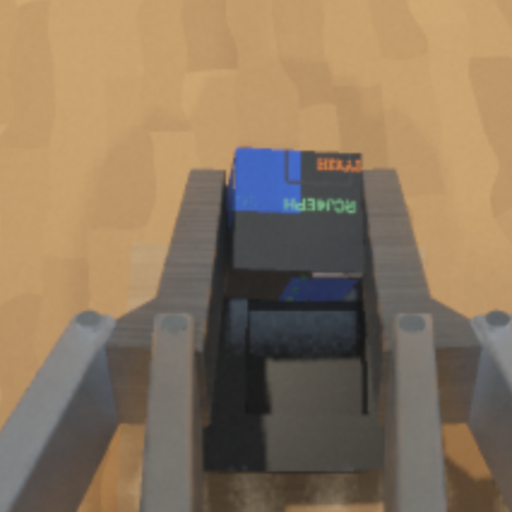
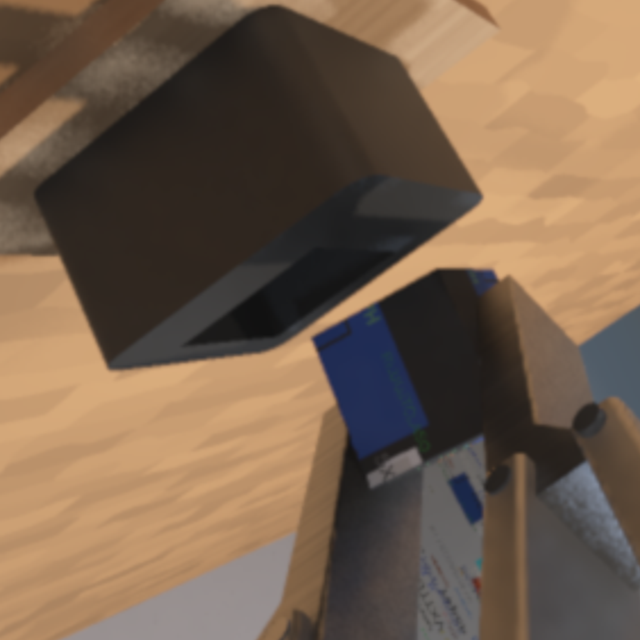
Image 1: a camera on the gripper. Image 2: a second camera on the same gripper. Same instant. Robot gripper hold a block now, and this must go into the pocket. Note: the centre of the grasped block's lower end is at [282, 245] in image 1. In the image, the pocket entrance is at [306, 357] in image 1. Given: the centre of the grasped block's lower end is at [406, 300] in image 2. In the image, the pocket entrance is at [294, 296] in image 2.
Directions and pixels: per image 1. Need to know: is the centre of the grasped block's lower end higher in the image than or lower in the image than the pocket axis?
Higher
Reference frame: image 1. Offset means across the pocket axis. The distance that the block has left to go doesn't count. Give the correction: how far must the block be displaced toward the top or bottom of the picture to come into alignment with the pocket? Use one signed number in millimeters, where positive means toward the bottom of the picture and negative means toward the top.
+27 mm
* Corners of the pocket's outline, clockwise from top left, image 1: [247, 299], [365, 300], [368, 414], [245, 414]
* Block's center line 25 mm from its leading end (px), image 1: [297, 214]
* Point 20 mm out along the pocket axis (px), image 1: [311, 343]
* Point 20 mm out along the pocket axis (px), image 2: [348, 401]
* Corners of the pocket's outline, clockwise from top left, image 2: [179, 347], [315, 247], [396, 251], [277, 337]
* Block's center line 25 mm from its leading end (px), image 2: [459, 425]
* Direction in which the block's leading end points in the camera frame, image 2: [-0.41, -0.85, 0.32]
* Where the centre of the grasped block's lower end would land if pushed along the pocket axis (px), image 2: [392, 276]
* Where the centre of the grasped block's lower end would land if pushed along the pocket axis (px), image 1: [281, 251]
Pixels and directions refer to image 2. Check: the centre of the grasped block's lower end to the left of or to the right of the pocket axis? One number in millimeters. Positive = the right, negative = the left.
17
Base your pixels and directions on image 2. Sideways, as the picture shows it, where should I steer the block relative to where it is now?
Further left
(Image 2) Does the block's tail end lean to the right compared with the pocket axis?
No
